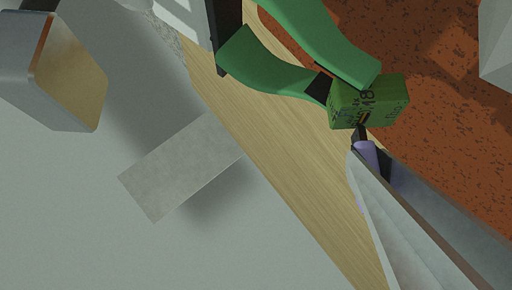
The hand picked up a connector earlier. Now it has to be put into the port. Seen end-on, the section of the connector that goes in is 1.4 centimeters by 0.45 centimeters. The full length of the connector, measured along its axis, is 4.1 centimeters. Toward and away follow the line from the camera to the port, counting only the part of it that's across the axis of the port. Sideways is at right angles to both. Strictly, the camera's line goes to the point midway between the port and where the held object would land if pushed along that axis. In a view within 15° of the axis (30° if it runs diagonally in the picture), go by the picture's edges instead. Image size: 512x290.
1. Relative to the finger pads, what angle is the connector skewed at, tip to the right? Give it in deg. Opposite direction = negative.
1
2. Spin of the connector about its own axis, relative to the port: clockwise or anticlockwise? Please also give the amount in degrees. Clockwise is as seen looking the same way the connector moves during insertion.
0°
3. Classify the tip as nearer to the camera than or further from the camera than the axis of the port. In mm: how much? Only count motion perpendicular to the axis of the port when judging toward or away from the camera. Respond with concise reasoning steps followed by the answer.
Tip at (358, 130), port at (363, 119)
Gap along the axis ≈ 2.9 mm
Pushed straight in, it lands at (357, 125)
Its miss has a component of 5.1 px further from the camera
Scale that way ≈ 0.84 px/mm
Offset = 5.1 / 0.84 = 6.1 mm
Final answer: further, 6.1 mm
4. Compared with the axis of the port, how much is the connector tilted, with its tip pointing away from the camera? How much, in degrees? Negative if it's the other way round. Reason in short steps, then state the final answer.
If it were straight, the connector would be seen about 66° from end-on
It's seen about 65° from end-on
Its back end leans 66 - 65 = 1° nearer to the camera, so its tip points further from the camera
Final answer: 1
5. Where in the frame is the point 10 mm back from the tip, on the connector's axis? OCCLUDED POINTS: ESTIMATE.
(361, 148)
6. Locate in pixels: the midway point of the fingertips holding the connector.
(361, 161)
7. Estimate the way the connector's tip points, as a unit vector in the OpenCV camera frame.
[-0.03, -0.92, 0.40]
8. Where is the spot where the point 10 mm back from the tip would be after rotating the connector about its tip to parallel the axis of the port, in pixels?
(361, 148)
